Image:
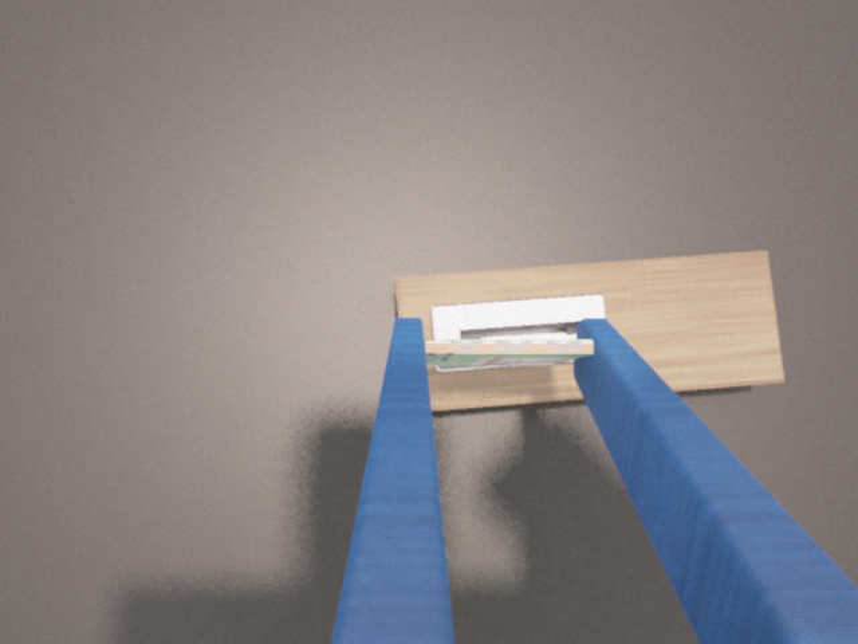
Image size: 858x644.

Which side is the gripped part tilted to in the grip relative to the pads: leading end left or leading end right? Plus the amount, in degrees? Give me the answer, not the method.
1° right
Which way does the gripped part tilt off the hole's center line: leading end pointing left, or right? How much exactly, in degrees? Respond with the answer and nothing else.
1° right
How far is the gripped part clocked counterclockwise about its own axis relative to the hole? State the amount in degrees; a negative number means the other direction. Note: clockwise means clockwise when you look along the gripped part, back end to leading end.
-4
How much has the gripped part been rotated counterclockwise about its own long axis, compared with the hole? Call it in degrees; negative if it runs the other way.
-4
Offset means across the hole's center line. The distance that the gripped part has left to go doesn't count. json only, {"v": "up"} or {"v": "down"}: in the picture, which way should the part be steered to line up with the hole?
{"v": "up"}
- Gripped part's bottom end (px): (484, 359)
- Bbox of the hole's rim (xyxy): [459, 320, 582, 343]
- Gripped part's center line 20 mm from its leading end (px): (498, 352)
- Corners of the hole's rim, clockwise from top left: (459, 329), (581, 320), (582, 334), (460, 343)
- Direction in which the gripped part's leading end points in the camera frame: [-0.04, 0.11, 0.99]
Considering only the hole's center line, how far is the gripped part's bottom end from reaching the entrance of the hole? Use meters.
Unclear when looking along the axis: about 0.0080 to 0.0240 m. A side view would settle it.
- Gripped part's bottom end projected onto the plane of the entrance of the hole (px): (477, 362)
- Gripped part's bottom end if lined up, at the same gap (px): (530, 326)
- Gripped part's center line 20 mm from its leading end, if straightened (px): (499, 352)
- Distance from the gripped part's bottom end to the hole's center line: 0.0108 m
